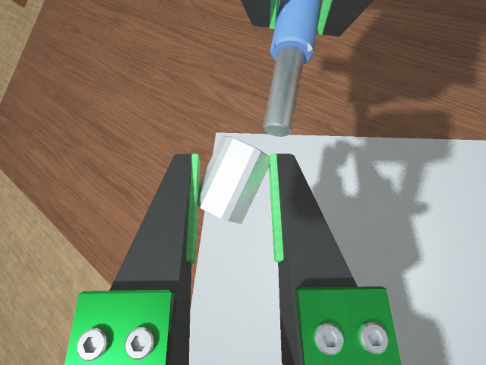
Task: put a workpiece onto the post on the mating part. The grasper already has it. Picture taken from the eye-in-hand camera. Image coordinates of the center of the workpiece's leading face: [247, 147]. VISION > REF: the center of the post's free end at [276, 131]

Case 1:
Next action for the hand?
Tilt the workpiece's tail end 14° right and 12° closer to the camera, pivoting on its leading end. Move the workpiece 6.8 mm right and 8.8 mm closer to the camera. Then push it straight on.
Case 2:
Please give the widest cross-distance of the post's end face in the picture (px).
26
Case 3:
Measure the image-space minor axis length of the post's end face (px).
11
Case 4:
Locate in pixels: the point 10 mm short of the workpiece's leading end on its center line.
[231, 179]
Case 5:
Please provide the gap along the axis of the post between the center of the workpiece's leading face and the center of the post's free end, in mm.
2.4
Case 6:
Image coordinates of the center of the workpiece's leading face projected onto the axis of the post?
[275, 140]
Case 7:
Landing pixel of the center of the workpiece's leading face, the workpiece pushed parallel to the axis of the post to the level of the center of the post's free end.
[248, 139]
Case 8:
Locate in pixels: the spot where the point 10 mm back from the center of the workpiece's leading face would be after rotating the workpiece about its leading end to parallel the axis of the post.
[240, 181]
